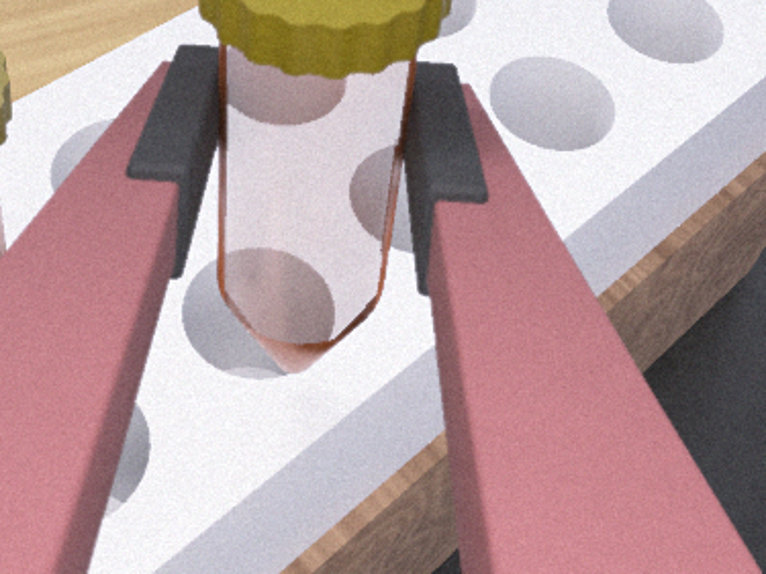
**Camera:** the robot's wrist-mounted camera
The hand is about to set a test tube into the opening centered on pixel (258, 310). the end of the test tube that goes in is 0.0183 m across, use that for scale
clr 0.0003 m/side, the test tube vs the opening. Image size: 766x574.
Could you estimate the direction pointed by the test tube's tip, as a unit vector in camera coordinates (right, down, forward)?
[-0.08, 0.76, 0.65]
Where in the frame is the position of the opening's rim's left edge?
(182, 303)
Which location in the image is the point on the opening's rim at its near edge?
(250, 379)
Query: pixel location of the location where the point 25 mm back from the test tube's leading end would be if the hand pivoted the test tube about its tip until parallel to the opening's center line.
(312, 224)
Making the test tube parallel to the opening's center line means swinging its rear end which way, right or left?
right
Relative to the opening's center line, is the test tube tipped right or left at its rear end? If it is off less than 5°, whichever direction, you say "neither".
neither
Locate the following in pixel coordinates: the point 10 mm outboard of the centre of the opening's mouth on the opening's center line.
(263, 262)
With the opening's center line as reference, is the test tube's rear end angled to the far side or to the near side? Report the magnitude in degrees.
0.7° to the far side
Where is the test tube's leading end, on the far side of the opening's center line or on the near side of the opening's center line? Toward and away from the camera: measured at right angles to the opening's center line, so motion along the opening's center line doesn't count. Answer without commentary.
near side
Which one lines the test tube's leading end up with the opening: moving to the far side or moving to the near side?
far side
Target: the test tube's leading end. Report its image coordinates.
(294, 356)
